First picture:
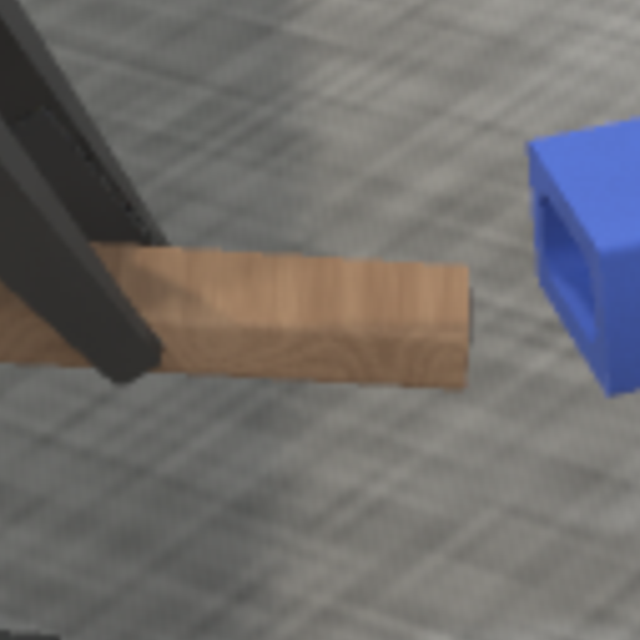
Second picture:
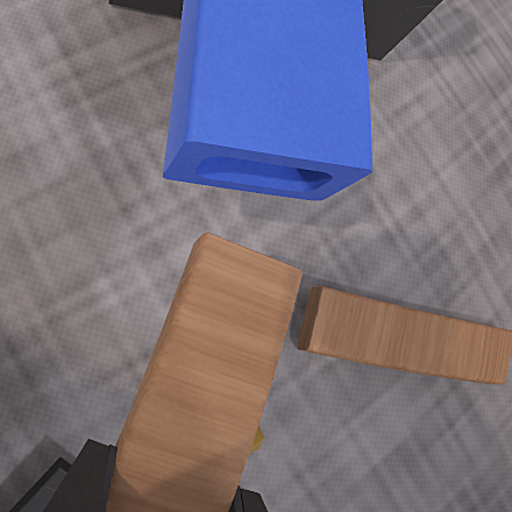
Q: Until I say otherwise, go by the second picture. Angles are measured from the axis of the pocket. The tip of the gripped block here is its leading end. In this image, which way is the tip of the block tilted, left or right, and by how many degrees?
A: Right, 11 degrees
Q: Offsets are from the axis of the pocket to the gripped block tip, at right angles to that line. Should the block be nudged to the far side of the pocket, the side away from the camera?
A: No
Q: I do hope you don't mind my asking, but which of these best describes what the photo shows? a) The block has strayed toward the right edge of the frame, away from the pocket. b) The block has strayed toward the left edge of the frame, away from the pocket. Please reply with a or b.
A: b
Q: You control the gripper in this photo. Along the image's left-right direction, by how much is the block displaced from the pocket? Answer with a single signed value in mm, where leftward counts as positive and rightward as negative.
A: +2 mm
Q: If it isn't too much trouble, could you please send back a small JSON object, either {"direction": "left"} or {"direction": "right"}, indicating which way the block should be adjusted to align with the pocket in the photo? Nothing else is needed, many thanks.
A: {"direction": "right"}
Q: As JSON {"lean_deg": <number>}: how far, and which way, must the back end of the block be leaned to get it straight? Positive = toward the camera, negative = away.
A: {"lean_deg": -14}
